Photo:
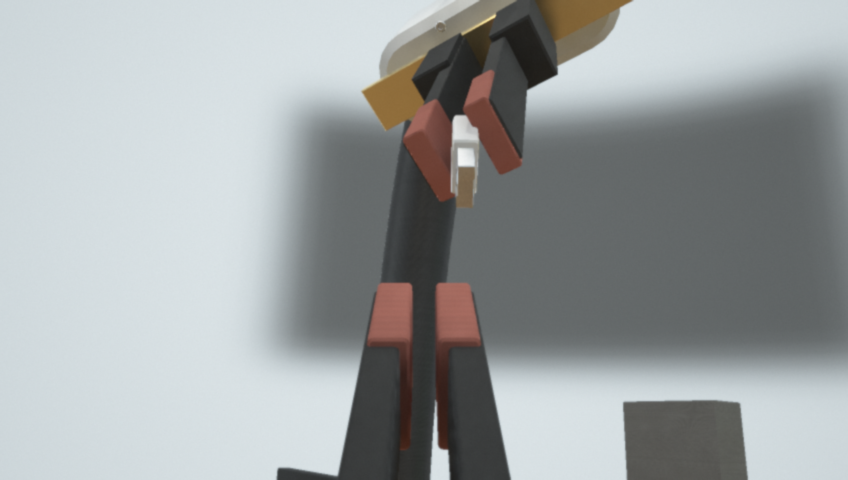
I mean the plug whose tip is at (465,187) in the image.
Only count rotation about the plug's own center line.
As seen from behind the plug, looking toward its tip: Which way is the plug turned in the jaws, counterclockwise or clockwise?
counterclockwise
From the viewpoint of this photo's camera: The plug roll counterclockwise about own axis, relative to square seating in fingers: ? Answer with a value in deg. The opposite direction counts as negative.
-32
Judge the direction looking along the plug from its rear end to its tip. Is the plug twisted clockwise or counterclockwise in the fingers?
counterclockwise
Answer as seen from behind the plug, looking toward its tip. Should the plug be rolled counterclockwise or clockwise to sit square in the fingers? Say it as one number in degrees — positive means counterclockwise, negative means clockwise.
-32
